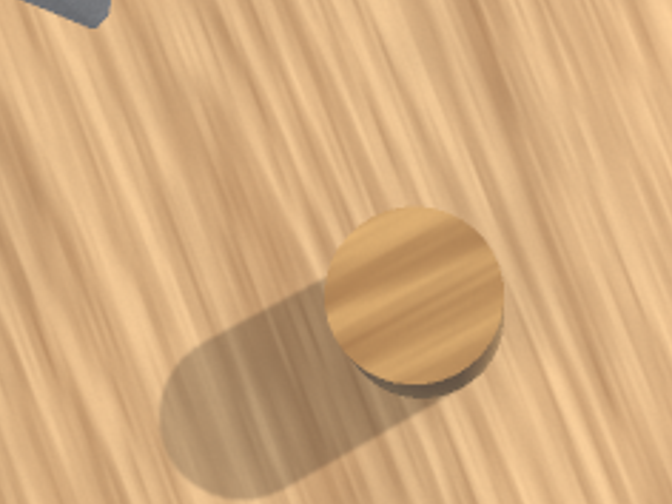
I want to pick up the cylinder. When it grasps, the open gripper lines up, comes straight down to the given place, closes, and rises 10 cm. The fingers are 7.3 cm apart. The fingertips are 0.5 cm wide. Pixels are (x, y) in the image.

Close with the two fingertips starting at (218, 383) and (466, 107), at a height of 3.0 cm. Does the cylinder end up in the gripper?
No.
